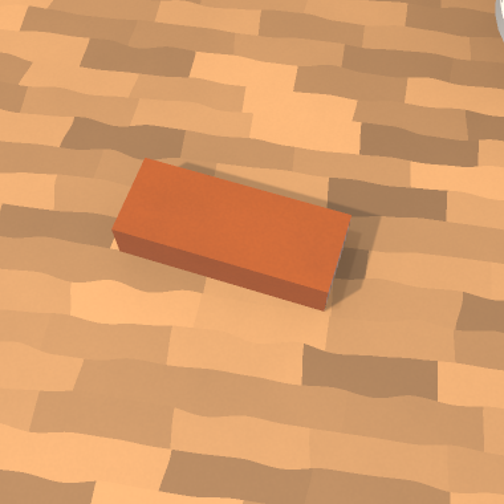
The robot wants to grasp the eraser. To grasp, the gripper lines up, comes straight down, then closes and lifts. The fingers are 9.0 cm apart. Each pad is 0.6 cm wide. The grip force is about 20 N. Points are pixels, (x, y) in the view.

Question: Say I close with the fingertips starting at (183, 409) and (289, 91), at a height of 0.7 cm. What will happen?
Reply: It's held firmly, and lifts cleanly.
